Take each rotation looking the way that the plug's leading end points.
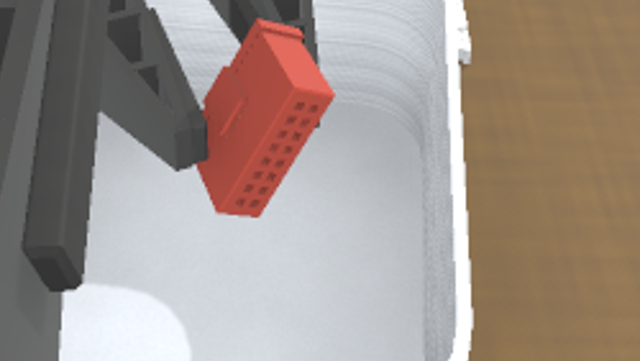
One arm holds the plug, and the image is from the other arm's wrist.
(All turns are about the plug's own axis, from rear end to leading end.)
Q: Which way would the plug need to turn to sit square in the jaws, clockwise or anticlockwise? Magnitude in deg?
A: clockwise, 31 degrees

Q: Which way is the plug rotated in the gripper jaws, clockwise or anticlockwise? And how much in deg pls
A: anticlockwise, 31 degrees
